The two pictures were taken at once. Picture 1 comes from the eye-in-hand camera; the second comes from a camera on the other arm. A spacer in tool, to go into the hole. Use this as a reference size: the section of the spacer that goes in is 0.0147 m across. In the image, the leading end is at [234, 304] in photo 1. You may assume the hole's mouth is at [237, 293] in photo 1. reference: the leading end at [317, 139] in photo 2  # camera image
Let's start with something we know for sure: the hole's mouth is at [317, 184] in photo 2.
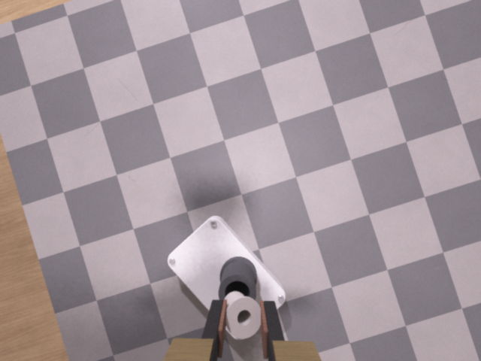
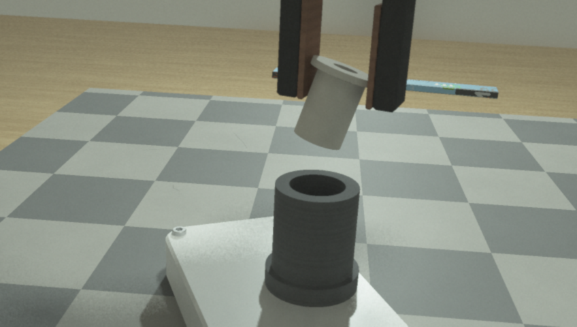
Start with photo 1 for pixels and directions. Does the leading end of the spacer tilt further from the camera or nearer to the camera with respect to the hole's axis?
further
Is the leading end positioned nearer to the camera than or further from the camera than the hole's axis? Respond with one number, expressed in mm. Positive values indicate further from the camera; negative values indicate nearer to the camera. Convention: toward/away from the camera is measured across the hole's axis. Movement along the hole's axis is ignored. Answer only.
0
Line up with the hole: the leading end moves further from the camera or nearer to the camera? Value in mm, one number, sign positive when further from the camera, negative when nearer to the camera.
0
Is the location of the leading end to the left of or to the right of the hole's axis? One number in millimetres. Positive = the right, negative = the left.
-1
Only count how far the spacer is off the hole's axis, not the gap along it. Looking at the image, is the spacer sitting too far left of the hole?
Yes
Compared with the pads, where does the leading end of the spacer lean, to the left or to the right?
left
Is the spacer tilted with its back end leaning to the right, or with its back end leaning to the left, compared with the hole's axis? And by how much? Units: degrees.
right, 14.5°
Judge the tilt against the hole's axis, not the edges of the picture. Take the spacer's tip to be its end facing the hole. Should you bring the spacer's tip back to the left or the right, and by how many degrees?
The right, 14.5°
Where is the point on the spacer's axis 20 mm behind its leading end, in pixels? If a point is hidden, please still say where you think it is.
[243, 316]
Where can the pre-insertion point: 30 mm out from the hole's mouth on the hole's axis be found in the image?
[235, 319]
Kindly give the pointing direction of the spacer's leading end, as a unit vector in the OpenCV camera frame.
[-0.25, 0.18, 0.95]
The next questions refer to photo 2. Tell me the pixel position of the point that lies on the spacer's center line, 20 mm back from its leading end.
[342, 76]
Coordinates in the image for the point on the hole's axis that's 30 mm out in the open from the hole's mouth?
[323, 88]
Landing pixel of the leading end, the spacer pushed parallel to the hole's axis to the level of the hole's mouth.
[314, 184]
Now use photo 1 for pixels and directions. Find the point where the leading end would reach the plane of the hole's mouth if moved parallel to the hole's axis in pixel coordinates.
[235, 293]
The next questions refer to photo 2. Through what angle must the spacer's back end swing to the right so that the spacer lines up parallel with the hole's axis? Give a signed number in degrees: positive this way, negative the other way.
-17.6
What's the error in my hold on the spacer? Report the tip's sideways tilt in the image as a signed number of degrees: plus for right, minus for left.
-17.6°
